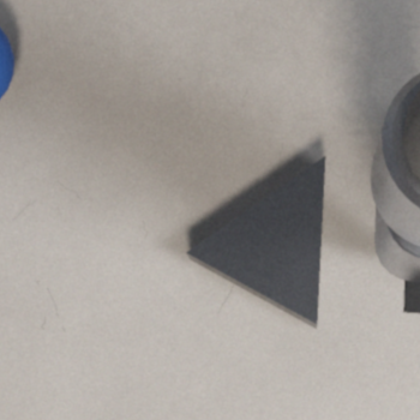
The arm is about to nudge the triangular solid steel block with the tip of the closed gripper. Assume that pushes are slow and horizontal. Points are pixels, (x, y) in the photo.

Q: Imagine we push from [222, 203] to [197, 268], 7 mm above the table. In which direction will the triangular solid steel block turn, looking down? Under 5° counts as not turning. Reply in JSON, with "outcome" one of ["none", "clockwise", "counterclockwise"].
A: {"outcome": "counterclockwise"}
